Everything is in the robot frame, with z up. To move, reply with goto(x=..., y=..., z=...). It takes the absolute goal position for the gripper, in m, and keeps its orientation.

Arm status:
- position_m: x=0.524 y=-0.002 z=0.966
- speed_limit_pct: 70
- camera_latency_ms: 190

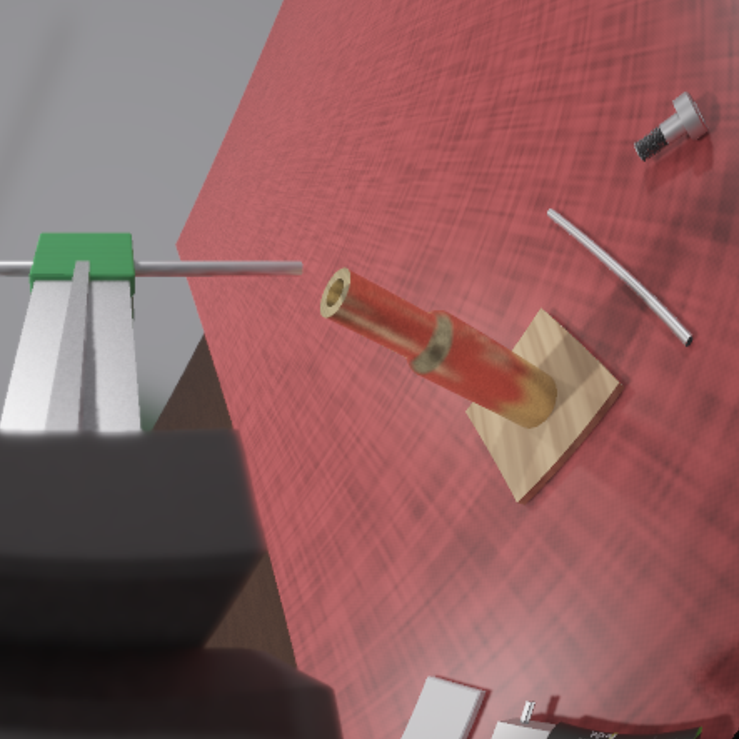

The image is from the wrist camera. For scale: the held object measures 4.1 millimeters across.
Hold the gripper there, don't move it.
goto(x=0.524, y=-0.002, z=0.966)

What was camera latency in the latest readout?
190 ms
